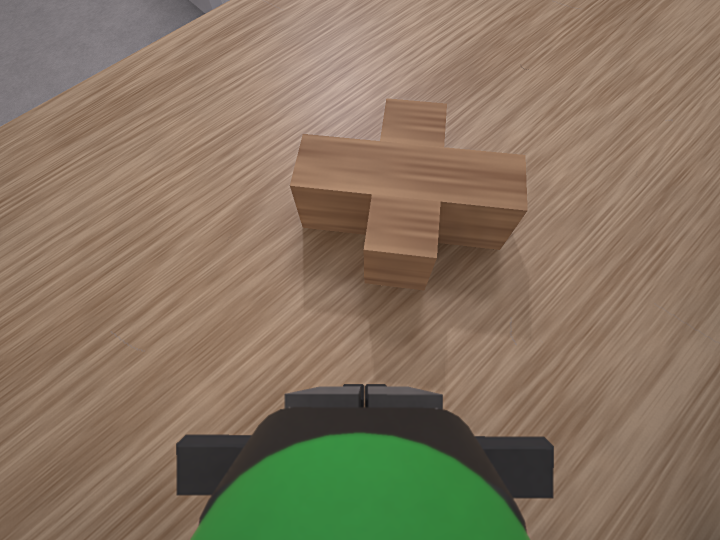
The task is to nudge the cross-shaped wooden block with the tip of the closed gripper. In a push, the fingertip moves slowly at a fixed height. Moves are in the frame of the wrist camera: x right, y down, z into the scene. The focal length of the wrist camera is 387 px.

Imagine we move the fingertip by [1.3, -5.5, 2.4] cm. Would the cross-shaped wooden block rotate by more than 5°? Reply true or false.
false

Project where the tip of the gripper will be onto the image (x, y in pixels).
[394, 250]
